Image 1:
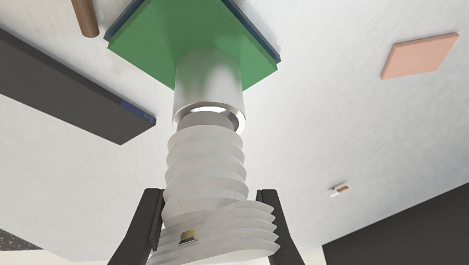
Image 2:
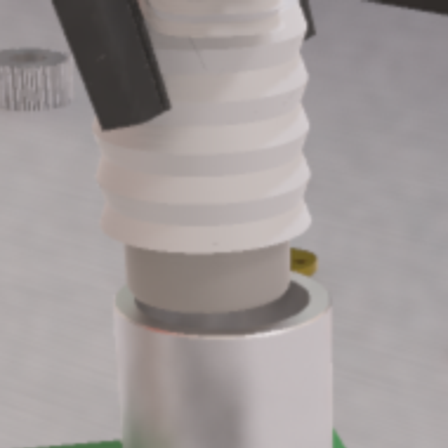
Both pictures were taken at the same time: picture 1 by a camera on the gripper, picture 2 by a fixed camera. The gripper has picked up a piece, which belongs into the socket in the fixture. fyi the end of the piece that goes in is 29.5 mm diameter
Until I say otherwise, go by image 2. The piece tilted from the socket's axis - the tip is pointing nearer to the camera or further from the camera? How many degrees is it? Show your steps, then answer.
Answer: Tip at [209, 287]
30 mm back along its center line: [200, 118]
If it were straight, that would be at [202, 118]
The difference has a component of 0.8 px further from the camera
At about 1.53 px/mm, that's 0.8 / 1.53 = 0.5 mm
Its back end leans asin(0.5 / 30) = 1° that way, so its tip points nearer to the camera
Answer: 1 deg nearer

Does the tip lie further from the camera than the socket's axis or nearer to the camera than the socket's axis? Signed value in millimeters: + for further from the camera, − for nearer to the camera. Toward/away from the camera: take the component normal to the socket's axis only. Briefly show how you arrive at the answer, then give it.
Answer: Image 2: tip at [209, 287], socket at [222, 297]
Image 1: tip at [205, 128], socket at [209, 125]
Let g be the gap along the axis, d the offset away from image 2's camera, and s the offset to the right in image 2
s ≈ -2.4 mm
In image 2 it looks 1.9 mm out along the axis: 0.94 g + 0.34 d = 1.9
In image 1 it looks -2.2 mm across the axis (right is positive): 0.84 d + 0.55 s = -2.2
Solving: g = 2.4 mm, d = -1.0 mm
Answer: -1.0

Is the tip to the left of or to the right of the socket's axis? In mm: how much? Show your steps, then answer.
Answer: Tip at [209, 287], socket at [222, 297]
Gap along the axis ≈ 2.4 mm
Pushed straight in, it lands at [209, 300]
Its miss has a component of 13.2 px to the left
Scale that way ≈ 5.54 px/mm
Offset = 13.2 / 5.54 = 2.4 mm
Answer: 2.4 mm left
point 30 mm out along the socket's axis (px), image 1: [210, 177]
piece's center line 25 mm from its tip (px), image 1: [206, 170]
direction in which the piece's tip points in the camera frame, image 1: [-0.08, -0.81, 0.58]
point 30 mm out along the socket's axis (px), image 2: [217, 131]
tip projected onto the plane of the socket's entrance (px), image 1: [205, 124]

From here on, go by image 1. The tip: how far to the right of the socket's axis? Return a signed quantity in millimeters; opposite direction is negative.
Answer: -2.2

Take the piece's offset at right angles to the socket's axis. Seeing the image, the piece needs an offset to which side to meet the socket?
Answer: The right
